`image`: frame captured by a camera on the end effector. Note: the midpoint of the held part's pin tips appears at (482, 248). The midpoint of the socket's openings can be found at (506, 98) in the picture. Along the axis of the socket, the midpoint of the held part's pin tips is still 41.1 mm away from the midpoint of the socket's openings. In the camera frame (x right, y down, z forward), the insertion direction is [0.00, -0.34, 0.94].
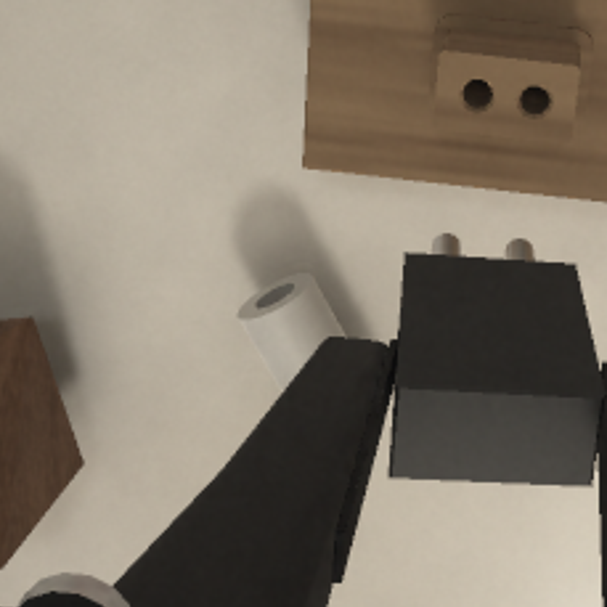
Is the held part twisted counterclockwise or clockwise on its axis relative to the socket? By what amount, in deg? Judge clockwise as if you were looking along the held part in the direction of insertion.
0.0°

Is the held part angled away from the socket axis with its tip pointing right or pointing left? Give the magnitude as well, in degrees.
Left, 5.7°

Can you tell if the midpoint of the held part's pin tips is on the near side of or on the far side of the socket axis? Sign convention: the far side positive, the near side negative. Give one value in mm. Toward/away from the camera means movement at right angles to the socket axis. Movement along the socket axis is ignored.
4.5
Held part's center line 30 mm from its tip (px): (493, 395)
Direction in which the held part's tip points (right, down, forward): [-0.10, -0.36, 0.93]
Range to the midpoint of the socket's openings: 17.3 cm
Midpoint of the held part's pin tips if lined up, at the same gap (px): (486, 210)
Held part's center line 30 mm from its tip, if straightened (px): (459, 391)
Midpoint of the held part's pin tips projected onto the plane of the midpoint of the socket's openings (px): (503, 128)
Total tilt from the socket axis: 5.7°
